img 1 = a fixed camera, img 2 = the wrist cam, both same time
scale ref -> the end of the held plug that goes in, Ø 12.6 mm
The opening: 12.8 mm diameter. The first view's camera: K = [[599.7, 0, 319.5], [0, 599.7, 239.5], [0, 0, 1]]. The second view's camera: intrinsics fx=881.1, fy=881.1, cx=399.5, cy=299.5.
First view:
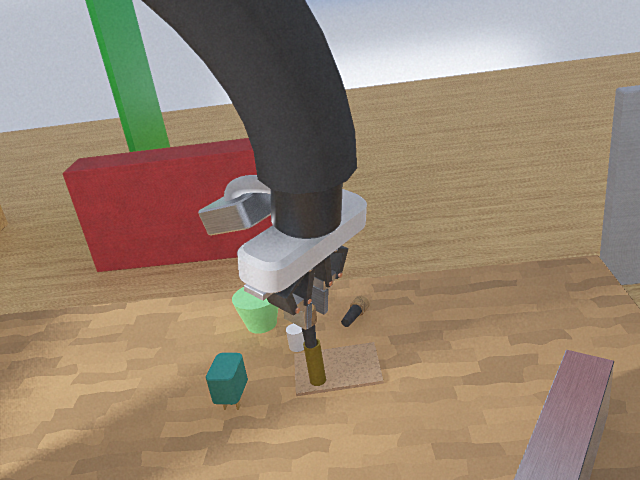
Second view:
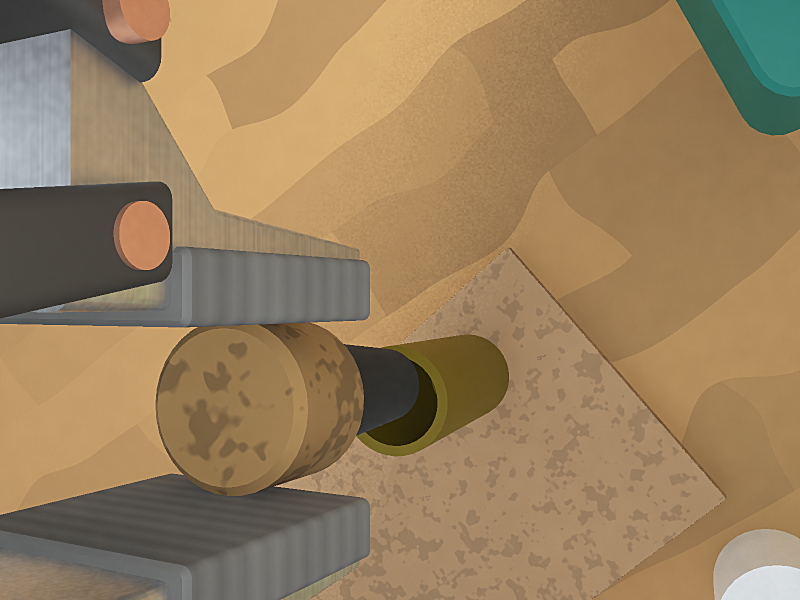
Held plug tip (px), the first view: (311, 344)
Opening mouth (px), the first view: (311, 343)
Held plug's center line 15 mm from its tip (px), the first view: (309, 331)
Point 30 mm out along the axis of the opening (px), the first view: (306, 316)
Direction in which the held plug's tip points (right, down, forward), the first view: [0.11, 0.85, 0.52]
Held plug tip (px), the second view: (385, 384)
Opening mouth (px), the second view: (394, 401)
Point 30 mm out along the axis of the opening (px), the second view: (307, 430)
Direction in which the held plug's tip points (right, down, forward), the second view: [0.36, 0.04, 0.93]
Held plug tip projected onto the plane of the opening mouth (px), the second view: (386, 384)
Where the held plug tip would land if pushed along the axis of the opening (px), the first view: (311, 345)
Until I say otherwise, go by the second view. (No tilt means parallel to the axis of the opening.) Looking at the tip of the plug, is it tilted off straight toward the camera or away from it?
Toward
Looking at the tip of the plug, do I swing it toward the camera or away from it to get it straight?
Away
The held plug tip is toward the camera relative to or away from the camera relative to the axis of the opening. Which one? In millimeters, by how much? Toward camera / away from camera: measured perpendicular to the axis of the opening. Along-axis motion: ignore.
0 mm
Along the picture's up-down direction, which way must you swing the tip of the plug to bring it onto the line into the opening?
Upward
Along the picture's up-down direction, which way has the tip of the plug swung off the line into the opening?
Downward
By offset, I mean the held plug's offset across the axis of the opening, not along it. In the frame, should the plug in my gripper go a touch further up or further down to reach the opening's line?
down
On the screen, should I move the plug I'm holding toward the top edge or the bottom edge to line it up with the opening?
bottom
